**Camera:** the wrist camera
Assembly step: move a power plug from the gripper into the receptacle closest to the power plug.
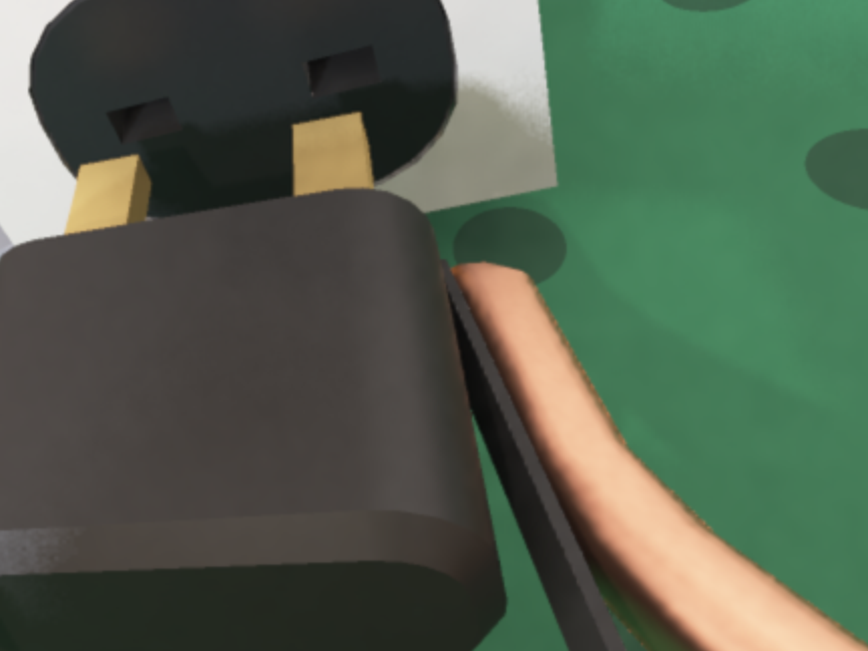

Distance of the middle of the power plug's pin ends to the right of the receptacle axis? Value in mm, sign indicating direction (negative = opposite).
-2.3
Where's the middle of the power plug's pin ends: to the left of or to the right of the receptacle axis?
left
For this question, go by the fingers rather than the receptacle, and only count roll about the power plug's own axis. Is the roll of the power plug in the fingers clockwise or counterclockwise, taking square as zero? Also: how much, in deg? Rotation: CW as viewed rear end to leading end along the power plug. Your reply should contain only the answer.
counterclockwise, 15 degrees
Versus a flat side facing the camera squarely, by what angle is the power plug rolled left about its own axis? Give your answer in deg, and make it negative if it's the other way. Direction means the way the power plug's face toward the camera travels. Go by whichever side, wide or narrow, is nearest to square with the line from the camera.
20
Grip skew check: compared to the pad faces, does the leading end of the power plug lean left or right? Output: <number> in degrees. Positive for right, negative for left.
7
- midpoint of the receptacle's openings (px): [240, 97]
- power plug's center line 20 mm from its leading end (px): [208, 315]
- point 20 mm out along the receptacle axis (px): [246, 236]
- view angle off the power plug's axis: 42 degrees
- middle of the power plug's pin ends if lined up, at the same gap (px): [242, 156]
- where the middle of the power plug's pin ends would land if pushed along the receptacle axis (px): [218, 93]
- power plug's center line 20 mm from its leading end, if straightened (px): [222, 316]
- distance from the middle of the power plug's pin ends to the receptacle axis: 2.4 mm
